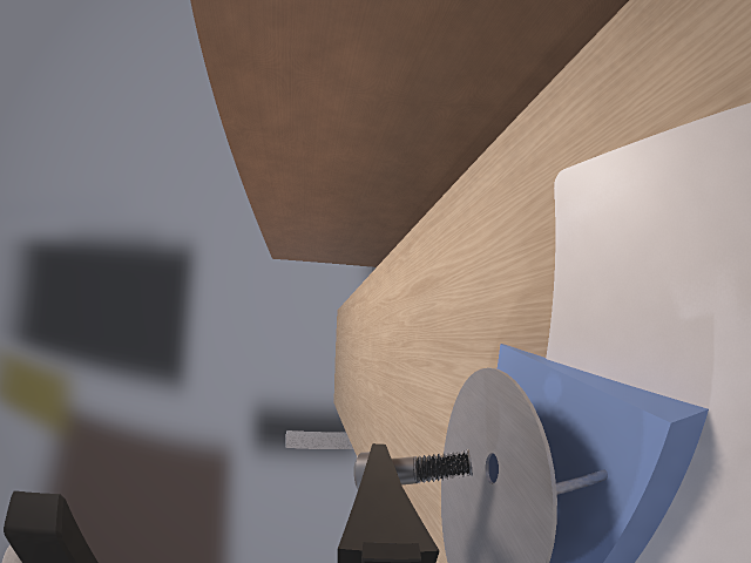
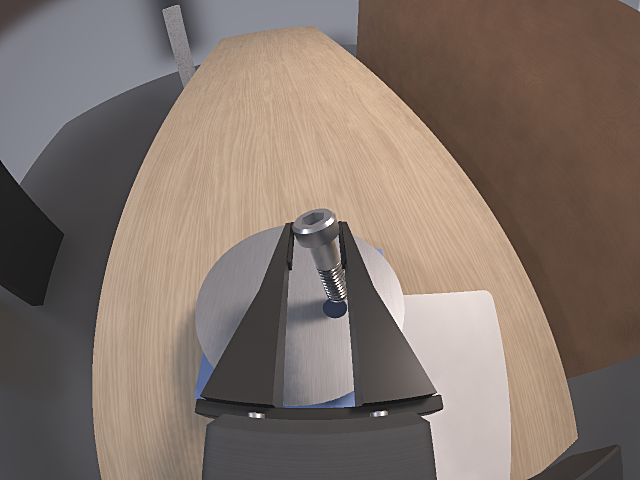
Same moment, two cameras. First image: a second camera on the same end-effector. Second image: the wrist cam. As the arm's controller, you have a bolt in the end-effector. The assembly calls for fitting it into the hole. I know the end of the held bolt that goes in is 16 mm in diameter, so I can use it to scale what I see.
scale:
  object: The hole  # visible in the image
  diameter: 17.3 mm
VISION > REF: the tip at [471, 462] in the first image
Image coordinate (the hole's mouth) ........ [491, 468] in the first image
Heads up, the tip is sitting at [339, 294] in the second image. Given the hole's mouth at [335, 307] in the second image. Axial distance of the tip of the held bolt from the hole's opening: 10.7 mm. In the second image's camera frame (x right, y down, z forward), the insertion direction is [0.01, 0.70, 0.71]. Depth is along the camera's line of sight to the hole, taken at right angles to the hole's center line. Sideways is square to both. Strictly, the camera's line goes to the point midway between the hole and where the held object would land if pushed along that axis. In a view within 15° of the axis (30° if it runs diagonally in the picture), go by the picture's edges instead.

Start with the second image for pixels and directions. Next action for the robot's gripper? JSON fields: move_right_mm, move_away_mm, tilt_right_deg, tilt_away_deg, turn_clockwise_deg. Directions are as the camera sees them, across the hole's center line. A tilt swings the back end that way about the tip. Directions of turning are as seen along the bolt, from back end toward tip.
{"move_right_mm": -2.0, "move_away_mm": -4.4, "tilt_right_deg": 17, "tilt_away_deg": -11, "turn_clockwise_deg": 0}

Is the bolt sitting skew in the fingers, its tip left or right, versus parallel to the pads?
right
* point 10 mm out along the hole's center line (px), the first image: [473, 470]
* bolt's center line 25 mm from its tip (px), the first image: [423, 469]
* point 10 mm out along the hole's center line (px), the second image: [335, 300]
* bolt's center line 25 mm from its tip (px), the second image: [329, 266]
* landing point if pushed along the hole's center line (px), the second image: [338, 302]
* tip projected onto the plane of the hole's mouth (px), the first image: [489, 460]
